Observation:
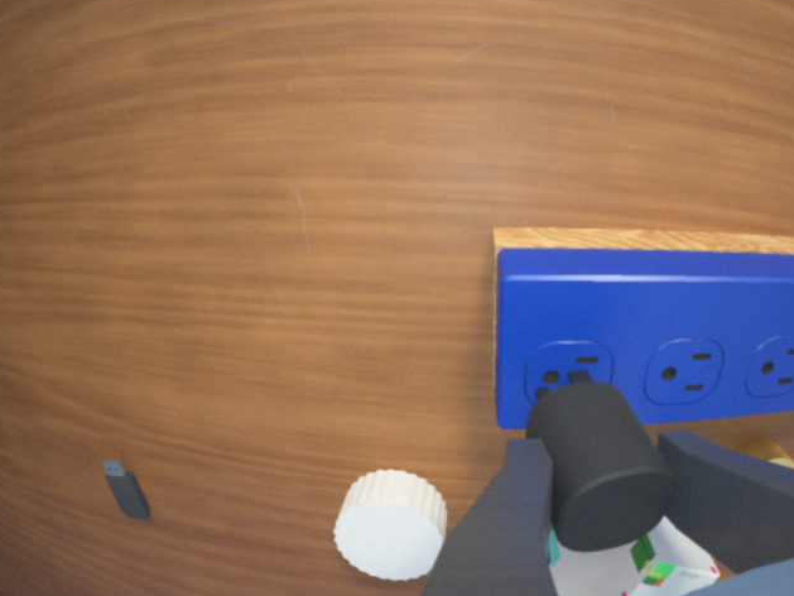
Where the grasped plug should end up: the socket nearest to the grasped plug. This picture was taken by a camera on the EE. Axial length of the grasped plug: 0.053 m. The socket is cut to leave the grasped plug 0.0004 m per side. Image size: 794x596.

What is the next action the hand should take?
Swing the grasped plug's rear end 7.6° to the left and 3.0° toward the viewer, pivoting on its tip. Shift the grasped plug 4 mm to the right and 2 mm toward the viewer. Then guide it straight in.

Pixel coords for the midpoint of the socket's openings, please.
(569,377)

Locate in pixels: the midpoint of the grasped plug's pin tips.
(559,389)

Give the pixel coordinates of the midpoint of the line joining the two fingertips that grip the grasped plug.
(599,472)

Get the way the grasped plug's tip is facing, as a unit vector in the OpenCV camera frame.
[-0.13, -0.42, 0.90]

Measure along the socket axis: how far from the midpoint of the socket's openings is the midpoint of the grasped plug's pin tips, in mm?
2 mm

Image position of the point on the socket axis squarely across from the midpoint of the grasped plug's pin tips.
(570,381)

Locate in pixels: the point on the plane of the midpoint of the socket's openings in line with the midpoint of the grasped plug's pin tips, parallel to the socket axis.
(558,385)

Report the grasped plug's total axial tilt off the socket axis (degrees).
8.2
